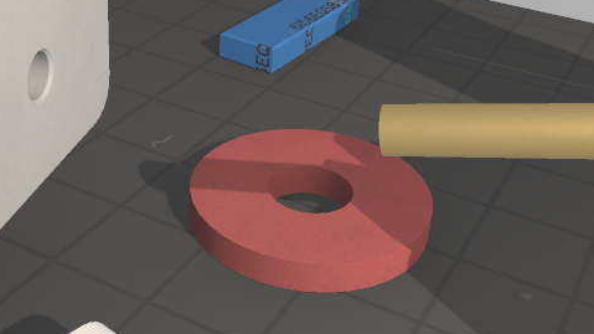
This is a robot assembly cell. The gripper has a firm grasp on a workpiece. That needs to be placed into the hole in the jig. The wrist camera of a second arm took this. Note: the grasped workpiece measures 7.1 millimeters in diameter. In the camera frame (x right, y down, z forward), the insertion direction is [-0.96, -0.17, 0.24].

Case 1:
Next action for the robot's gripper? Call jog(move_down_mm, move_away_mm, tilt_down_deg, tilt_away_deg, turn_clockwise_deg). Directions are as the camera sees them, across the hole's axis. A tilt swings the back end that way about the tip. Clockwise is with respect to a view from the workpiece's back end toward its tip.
jog(1.0, 2.0, 10, 6, 0)
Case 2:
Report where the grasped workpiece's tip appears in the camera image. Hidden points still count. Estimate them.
[383, 130]
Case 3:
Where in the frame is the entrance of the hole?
[40, 76]
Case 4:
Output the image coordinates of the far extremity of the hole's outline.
[51, 78]
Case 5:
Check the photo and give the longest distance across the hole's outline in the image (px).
49
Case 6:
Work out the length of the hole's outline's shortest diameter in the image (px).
22
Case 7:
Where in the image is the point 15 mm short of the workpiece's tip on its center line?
[497, 130]
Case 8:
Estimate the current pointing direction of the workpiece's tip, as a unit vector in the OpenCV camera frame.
[-0.94, 0.00, 0.34]
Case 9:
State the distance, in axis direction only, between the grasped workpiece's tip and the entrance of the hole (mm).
52.6
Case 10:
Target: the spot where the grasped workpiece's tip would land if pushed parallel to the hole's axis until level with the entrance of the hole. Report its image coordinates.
[36, 69]
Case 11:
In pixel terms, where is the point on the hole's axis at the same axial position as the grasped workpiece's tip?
[383, 137]
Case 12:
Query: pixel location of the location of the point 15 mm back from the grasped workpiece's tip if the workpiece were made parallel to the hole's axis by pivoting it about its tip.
[496, 149]
